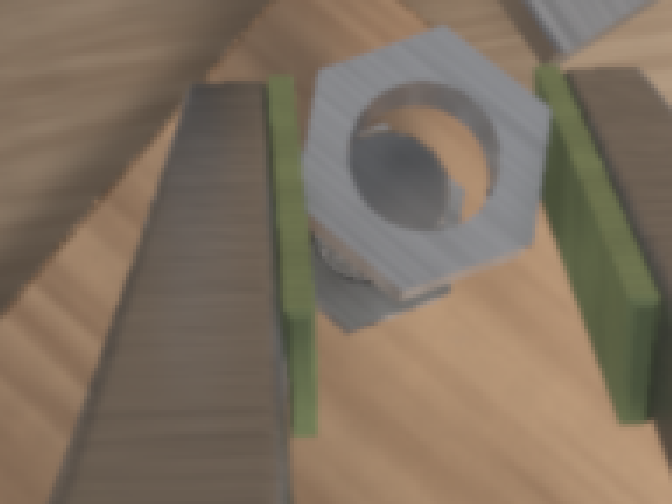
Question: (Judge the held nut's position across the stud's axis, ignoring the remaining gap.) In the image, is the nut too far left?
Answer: No
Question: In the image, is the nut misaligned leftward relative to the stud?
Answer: No
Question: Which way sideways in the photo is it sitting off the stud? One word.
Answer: right
